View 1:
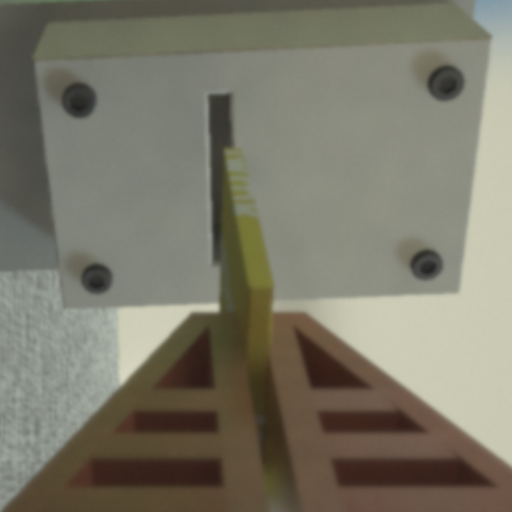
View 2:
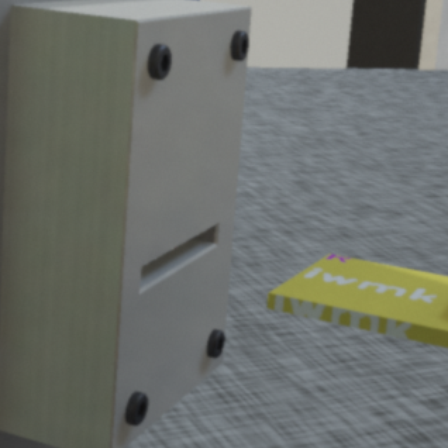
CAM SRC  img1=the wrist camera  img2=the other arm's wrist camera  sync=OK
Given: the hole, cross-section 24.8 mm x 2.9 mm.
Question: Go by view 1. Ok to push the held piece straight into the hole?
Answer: No. Turn the held piece 3 deg anticlockwise, as seen from its rear end. Then slide it straight in.
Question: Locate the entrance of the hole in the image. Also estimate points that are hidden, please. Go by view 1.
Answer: (221, 183)
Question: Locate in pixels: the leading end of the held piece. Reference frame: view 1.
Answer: (229, 243)
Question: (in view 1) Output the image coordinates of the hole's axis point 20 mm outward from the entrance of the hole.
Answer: (229, 253)
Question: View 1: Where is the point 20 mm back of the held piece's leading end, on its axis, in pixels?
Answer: (243, 332)
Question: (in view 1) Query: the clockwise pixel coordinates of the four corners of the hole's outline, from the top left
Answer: (207, 94), (230, 93), (232, 263), (212, 264)
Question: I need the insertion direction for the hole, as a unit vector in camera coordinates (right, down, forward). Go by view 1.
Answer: [0.00, -0.50, 0.87]
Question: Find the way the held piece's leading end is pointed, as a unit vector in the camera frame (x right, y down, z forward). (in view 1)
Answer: [-0.01, -0.48, 0.88]
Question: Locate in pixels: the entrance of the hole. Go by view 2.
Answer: (182, 255)
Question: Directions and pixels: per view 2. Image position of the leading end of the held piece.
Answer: (299, 279)
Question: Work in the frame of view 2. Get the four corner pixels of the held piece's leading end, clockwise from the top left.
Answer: (267, 292), (328, 253), (326, 267), (265, 308)
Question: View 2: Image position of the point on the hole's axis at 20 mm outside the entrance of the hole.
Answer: (316, 283)
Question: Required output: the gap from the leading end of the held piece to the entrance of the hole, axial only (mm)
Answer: 17.5
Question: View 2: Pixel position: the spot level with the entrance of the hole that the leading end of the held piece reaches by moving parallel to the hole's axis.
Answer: (182, 254)
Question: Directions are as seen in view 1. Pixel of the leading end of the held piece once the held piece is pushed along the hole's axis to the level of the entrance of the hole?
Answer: (221, 183)
